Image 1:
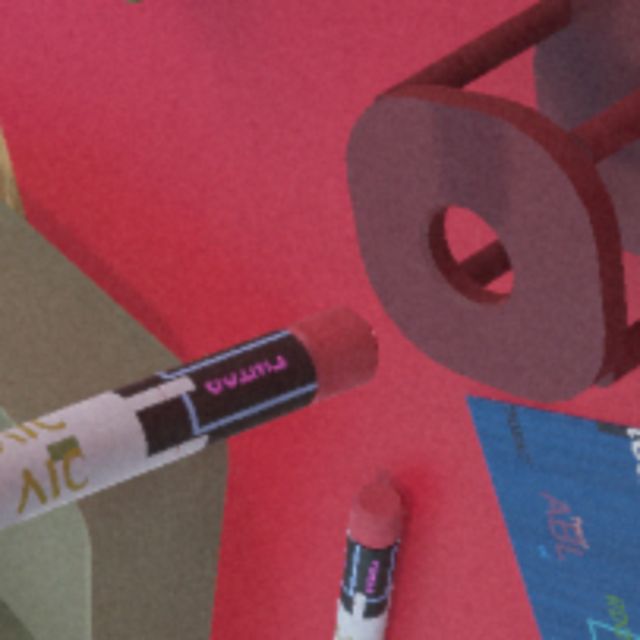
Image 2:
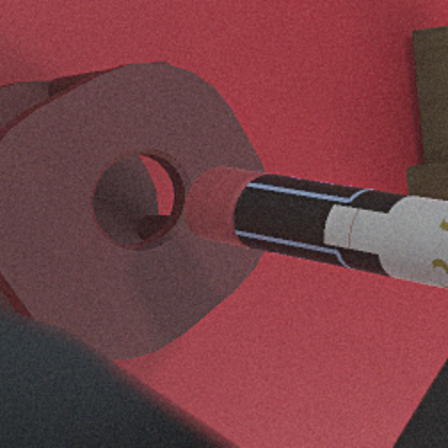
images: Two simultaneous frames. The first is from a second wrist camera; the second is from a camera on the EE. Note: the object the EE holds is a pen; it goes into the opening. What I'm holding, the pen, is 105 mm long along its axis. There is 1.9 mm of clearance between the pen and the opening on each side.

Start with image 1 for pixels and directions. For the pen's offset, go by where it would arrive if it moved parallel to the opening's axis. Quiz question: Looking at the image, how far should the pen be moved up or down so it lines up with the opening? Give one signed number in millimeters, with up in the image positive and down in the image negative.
+2 mm
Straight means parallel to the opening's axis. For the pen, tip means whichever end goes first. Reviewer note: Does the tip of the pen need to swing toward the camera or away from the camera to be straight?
The tip needs to swing 5.7° toward the camera.
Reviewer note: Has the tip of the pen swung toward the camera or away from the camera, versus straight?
The tip has swung 5.7° away from the camera.
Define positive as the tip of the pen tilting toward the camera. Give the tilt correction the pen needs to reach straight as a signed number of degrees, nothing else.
5.7
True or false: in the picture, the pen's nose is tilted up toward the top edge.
False
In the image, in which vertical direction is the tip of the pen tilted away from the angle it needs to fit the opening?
Down
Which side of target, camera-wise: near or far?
Near.
